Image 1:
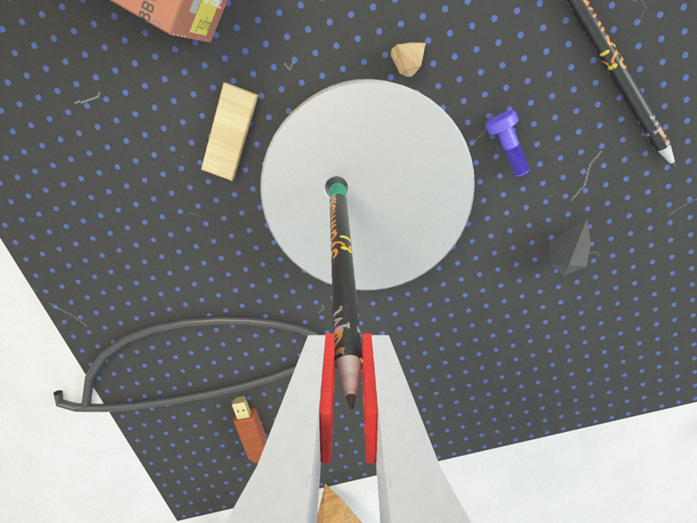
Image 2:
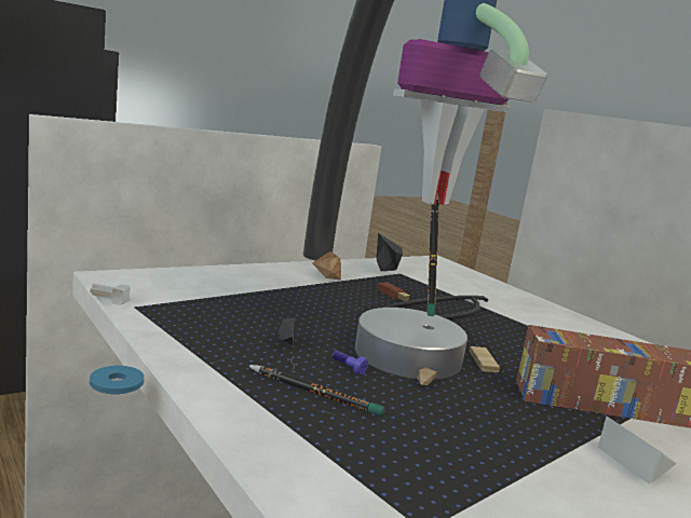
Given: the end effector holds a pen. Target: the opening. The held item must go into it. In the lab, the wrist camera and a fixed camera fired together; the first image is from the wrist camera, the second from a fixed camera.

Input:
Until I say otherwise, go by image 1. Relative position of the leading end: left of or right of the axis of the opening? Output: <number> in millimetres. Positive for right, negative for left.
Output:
0.8

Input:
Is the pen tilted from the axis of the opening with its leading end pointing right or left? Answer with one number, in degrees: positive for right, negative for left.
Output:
-2.6

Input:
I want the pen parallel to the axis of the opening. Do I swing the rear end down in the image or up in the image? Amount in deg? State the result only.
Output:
Up, 10.2°

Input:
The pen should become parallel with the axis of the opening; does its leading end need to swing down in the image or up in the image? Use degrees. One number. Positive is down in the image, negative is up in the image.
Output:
10.2

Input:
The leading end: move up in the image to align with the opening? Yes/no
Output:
No
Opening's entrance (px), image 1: x=336, y=188
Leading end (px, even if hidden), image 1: x=337, y=189
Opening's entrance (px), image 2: x=428, y=327
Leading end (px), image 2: x=431, y=315
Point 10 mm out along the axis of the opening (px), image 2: x=430, y=317
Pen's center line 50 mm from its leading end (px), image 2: x=432, y=263
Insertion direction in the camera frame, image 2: [-0.14, 0.96, 0.25]
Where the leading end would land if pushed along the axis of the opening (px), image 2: x=428, y=328
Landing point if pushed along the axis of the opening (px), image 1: x=338, y=183

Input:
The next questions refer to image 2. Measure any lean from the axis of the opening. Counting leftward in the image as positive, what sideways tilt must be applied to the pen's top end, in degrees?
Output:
-8.1°

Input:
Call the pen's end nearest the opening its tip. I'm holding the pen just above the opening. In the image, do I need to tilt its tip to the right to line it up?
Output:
No

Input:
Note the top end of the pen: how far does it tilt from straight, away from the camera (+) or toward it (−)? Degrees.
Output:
6.8°
